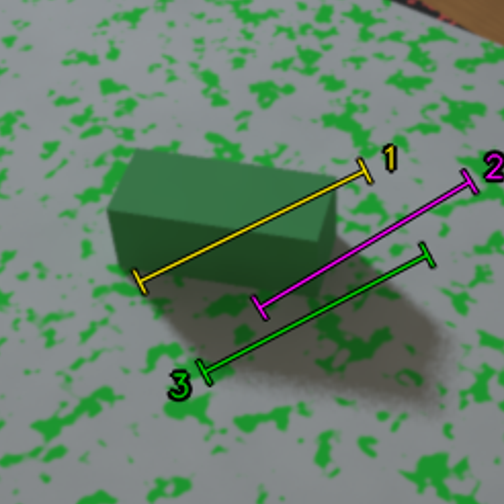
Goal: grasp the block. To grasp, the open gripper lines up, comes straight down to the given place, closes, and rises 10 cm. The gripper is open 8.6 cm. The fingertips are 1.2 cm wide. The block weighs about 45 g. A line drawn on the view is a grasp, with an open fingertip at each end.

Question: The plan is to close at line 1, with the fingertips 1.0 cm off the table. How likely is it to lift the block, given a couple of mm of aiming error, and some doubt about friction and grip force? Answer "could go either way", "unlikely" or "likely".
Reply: likely
